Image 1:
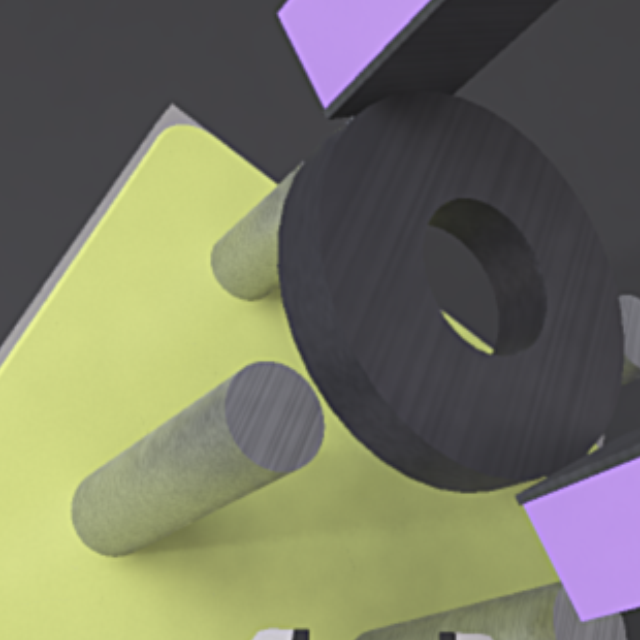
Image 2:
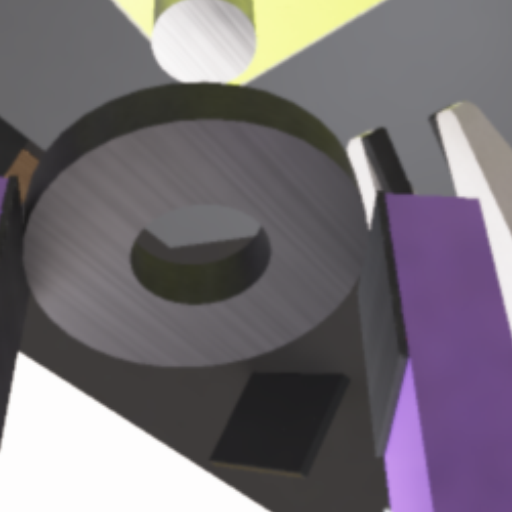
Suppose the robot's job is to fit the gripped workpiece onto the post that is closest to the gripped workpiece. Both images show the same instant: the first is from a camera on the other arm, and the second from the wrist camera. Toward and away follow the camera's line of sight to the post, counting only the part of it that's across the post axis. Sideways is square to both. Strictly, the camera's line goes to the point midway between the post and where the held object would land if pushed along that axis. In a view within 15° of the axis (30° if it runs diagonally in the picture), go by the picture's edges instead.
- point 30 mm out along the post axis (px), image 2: (207, 152)
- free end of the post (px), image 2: (204, 43)

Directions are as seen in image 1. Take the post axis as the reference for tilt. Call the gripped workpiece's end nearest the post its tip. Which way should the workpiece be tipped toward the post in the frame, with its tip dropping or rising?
dropping

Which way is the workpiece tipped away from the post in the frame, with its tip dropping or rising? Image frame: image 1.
rising
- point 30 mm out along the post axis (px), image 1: (390, 347)
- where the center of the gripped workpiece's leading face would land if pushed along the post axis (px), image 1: (265, 406)
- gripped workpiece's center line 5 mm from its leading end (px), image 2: (199, 240)
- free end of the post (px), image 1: (276, 415)
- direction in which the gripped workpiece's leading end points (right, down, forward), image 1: [-0.60, 0.33, 0.73]

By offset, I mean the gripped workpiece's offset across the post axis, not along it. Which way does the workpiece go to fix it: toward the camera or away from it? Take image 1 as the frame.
Away from the camera, 1.0 mm.

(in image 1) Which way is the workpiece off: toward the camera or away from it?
Toward the camera, 1.0 mm.
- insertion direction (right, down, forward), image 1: [-0.57, 0.39, 0.72]
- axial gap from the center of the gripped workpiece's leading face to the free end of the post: 43.4 mm
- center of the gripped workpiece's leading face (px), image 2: (196, 216)
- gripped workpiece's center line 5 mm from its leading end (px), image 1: (467, 285)
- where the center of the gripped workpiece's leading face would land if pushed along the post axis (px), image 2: (194, 48)
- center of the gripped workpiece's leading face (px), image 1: (440, 298)
